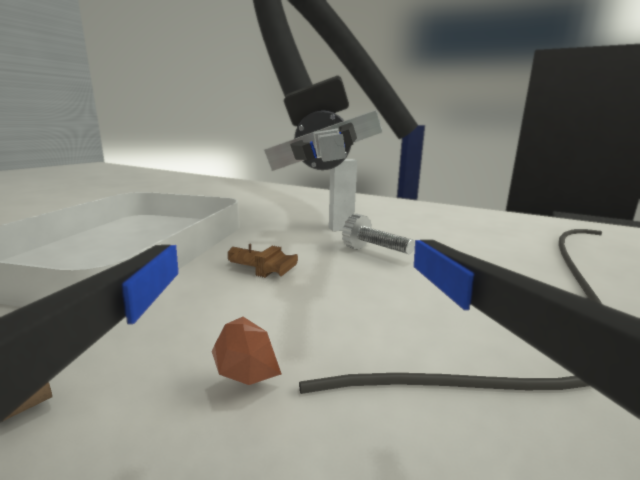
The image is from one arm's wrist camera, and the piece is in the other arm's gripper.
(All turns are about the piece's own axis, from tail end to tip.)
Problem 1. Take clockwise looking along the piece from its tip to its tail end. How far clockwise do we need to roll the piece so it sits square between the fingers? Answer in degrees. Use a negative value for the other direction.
-10
